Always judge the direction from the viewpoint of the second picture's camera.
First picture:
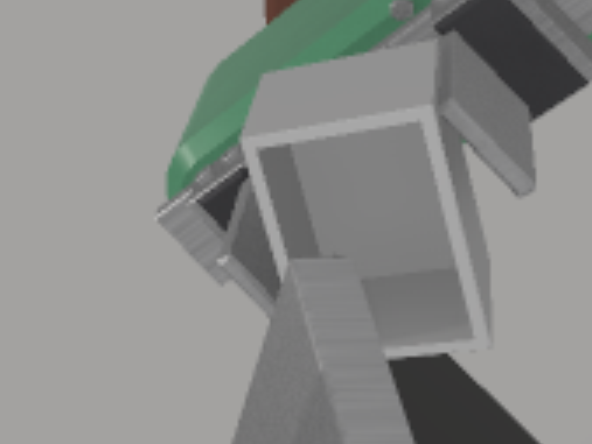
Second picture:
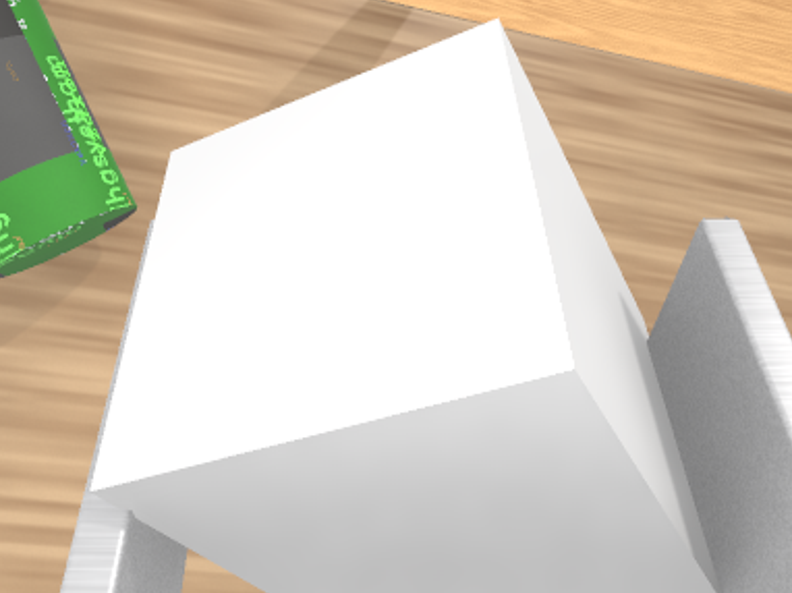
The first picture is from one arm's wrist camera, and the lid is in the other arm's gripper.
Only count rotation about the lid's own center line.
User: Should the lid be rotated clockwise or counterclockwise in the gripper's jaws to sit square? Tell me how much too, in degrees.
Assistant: Clockwise, 28°
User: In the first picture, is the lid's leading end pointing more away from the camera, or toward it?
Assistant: Toward
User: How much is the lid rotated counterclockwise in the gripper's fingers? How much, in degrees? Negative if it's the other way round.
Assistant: 28
